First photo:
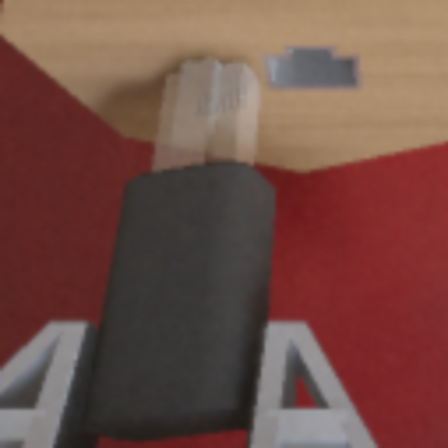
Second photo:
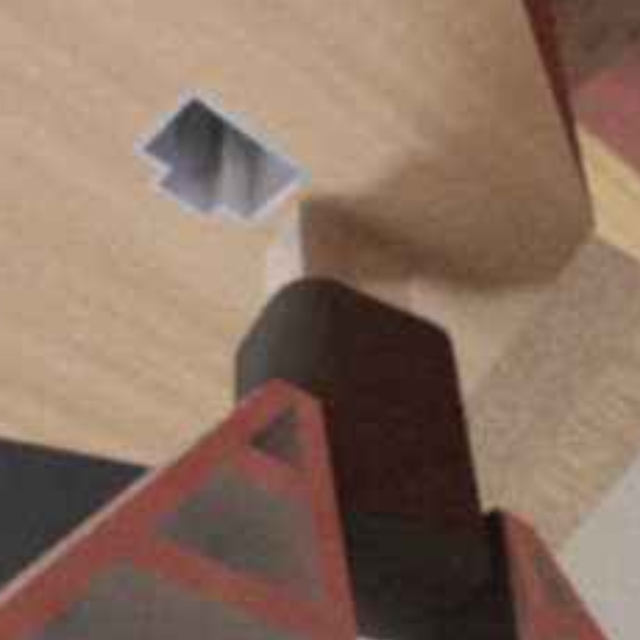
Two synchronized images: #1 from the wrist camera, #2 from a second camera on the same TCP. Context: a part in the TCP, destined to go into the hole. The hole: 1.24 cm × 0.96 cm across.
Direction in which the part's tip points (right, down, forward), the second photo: [-0.03, -0.78, 0.63]
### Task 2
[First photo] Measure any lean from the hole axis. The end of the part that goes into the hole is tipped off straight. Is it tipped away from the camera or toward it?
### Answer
toward
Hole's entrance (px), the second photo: (222, 161)
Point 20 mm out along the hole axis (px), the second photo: (217, 326)
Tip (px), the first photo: (214, 76)
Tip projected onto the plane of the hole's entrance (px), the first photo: (215, 71)
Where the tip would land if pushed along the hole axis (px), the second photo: (333, 242)
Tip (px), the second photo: (333, 248)
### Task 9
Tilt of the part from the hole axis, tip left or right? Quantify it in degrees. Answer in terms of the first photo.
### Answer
5° left
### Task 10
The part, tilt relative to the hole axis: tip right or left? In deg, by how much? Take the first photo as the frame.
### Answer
5° left
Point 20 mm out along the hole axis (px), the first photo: (298, 214)
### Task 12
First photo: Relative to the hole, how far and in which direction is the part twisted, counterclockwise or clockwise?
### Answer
It's twisted 14° counterclockwise.
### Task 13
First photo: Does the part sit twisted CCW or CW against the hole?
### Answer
It sits twisted 14° CCW.
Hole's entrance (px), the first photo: (313, 72)
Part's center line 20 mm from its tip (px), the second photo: (346, 392)
